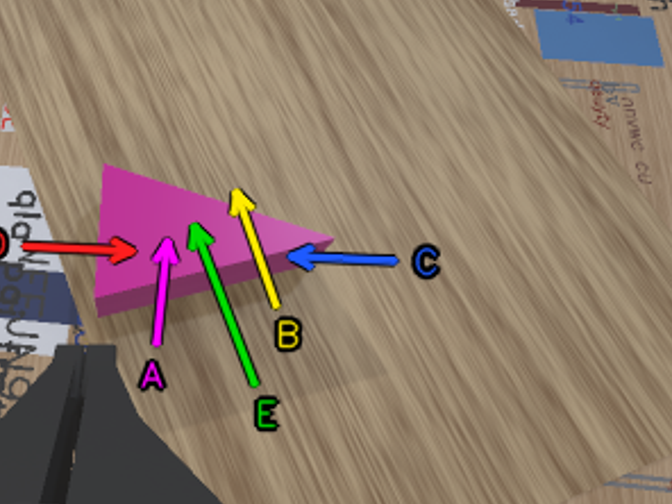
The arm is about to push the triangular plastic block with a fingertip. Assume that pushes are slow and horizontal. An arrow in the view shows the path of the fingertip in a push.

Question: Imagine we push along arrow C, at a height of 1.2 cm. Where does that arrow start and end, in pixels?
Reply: From [393, 260] to [292, 256]

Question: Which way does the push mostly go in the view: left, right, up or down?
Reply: left

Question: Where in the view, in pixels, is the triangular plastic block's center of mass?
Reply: [174, 245]

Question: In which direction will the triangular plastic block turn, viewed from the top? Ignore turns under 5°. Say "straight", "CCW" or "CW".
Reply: straight
